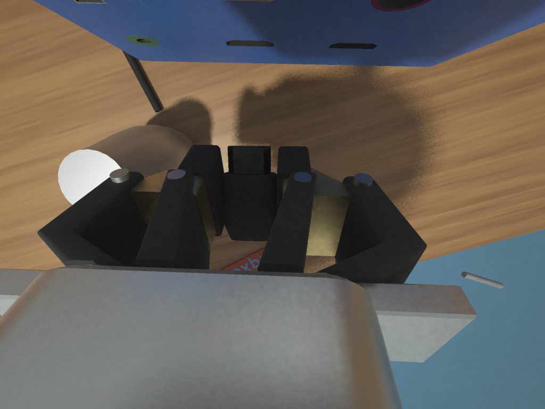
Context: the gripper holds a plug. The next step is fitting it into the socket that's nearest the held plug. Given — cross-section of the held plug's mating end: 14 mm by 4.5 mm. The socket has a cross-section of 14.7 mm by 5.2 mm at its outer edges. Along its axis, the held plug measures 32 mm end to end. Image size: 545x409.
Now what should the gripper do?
Turn the plug 4 degrees clockwise, as seen from its rear end. Shift the plug 0.7 mm right and 5.2 mm to the far side. Then push it straight in.
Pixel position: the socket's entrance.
(249, 43)
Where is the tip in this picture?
(249, 146)
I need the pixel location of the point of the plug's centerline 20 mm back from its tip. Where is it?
(250, 205)
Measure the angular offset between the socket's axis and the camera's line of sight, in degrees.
73
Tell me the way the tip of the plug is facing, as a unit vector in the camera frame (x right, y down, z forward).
[0.00, -0.96, -0.29]
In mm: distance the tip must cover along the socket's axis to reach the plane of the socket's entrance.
30.7 mm
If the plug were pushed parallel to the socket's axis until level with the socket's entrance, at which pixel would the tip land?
(247, 37)
